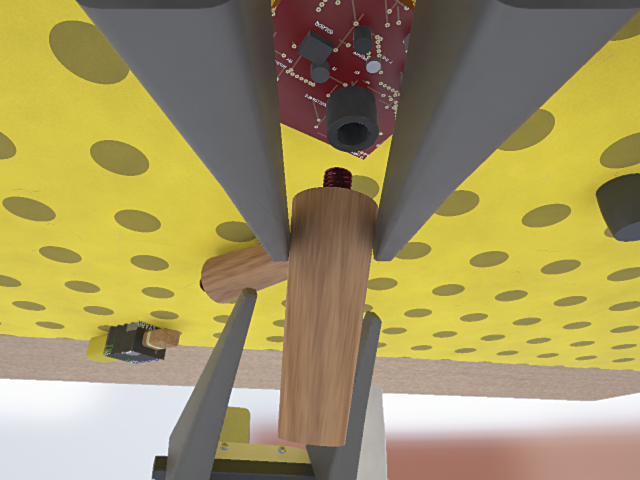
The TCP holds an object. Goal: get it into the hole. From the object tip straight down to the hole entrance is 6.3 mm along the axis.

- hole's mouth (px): (352, 135)
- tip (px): (338, 173)
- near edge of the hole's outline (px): (352, 123)
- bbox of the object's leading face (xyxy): [324, 166, 352, 180]
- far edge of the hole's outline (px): (352, 146)
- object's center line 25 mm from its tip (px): (331, 242)
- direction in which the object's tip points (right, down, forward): [0.11, -0.94, 0.33]
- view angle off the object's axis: 61°
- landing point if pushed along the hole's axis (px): (337, 159)
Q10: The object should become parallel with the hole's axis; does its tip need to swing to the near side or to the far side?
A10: far side
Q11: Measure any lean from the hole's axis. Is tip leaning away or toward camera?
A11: toward
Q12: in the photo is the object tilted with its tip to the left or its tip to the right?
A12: right
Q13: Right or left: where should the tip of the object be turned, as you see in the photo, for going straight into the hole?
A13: left
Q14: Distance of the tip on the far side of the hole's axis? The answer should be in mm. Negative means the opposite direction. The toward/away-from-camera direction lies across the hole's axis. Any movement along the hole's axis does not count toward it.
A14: 11
